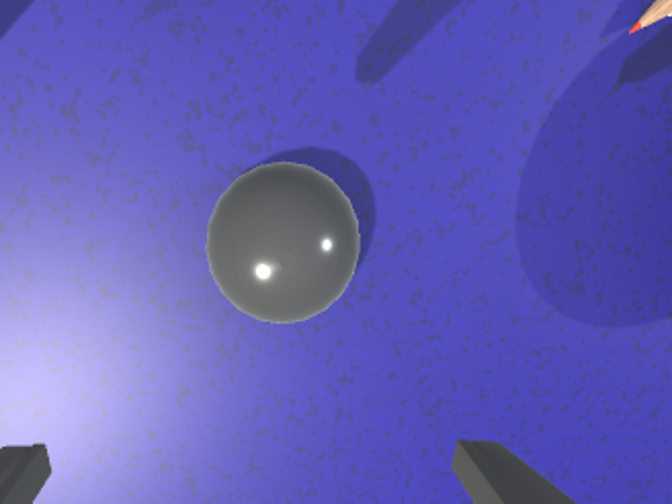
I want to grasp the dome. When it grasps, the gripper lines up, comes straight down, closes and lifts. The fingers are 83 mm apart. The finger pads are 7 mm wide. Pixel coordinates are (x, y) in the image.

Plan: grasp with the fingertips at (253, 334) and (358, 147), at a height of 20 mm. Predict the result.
It slips out of the fingers as they lift.
